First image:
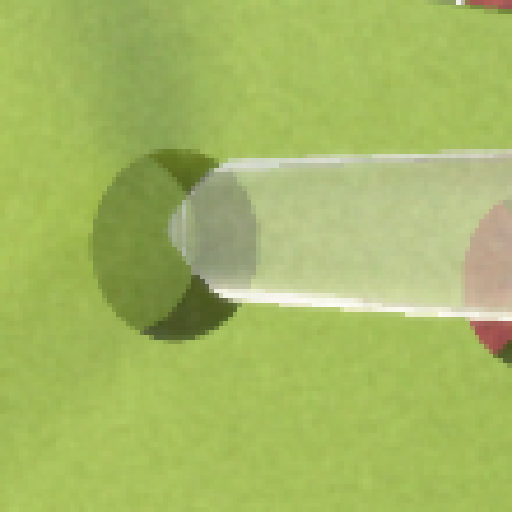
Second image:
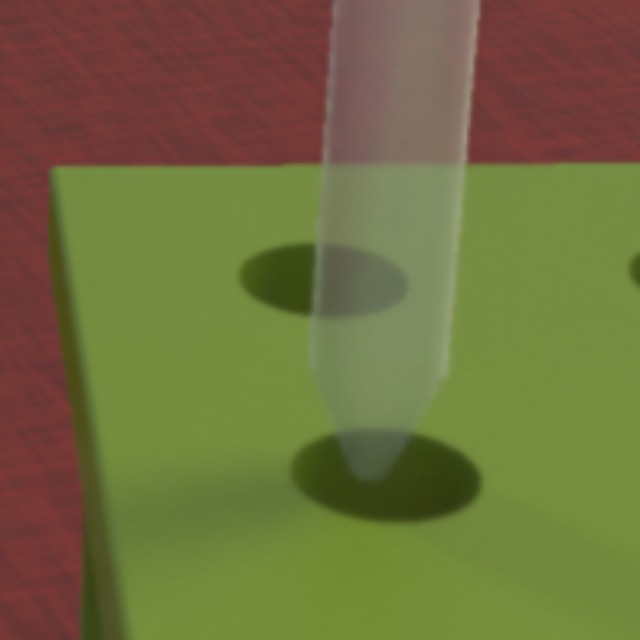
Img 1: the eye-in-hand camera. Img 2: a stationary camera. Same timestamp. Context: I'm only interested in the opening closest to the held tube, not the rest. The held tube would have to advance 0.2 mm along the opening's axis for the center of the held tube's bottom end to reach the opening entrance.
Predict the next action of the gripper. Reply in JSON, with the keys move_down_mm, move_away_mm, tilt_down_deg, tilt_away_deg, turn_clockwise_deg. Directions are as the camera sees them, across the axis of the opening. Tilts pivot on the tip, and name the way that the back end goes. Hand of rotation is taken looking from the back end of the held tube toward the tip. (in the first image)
{"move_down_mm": 1.0, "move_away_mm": -0.2, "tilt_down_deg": 0, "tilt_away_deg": 0, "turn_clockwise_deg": 0}
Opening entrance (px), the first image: (176, 244)
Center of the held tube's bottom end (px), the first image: (181, 228)
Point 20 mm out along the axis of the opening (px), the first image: (357, 251)
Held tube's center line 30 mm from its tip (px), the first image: (473, 234)
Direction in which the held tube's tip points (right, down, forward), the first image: [-0.42, 0.01, 0.91]
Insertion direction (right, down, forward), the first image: [-0.42, 0.01, 0.91]
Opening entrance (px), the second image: (385, 474)
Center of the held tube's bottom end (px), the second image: (369, 472)
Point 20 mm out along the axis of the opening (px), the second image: (408, 190)
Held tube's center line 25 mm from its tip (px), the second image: (397, 112)
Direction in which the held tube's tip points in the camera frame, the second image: [-0.01, 0.89, 0.45]
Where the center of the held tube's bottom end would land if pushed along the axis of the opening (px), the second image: (369, 474)
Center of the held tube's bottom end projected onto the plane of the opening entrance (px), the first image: (179, 228)
